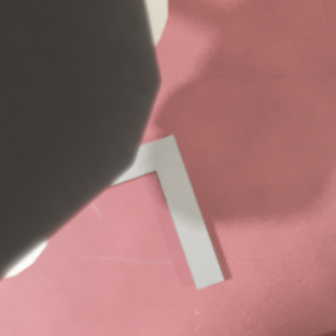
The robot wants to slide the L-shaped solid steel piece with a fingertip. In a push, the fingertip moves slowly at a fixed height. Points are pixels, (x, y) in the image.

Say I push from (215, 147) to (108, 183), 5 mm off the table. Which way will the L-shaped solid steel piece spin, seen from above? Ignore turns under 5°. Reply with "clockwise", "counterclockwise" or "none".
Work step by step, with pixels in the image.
In the image, it goes mostly left.
The center of mass is at (162, 197).
The push's line passes above the center of mass.
Pushing left, above the center of mass, turns it counterclockwise.
Answer: counterclockwise
